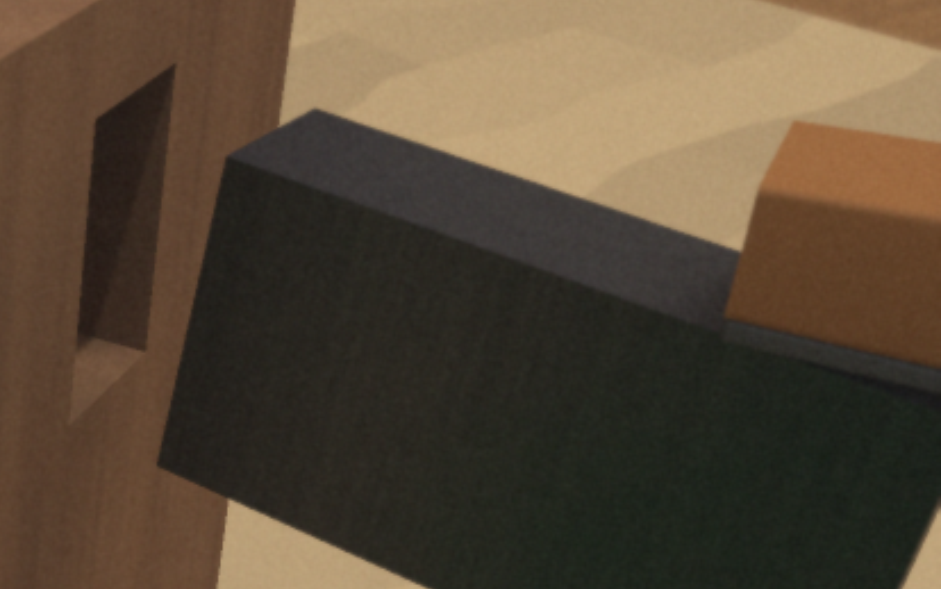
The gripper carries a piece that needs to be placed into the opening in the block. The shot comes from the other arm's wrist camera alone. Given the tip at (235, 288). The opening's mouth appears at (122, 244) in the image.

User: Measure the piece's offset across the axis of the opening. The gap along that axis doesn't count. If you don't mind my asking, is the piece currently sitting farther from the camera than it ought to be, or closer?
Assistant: closer

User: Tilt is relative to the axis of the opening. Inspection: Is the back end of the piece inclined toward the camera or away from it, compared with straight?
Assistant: The back end is inclined 3.0° toward the camera.

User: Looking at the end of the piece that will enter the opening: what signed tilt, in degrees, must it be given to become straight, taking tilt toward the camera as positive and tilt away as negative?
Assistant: 3.0°

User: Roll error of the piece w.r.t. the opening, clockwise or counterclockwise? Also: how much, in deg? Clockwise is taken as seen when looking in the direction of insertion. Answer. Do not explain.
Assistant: clockwise, 2.8 deg

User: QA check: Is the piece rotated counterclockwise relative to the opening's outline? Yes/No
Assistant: No

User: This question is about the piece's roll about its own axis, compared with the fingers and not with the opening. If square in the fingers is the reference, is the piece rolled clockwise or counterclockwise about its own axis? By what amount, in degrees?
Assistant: clockwise, 3.0 deg

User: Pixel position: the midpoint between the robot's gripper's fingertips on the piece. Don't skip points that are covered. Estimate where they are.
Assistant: (689, 478)

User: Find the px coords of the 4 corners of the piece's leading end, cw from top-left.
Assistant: (226, 155), (314, 107), (242, 401), (156, 466)

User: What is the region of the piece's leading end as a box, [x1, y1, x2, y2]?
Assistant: [156, 107, 314, 466]

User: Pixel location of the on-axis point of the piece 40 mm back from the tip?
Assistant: (808, 514)

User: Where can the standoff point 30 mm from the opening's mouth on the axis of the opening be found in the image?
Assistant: (525, 348)

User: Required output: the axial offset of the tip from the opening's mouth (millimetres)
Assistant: 9.9 mm

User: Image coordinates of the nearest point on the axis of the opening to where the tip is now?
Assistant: (247, 276)

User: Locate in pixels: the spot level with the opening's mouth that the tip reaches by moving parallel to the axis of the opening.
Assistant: (108, 255)
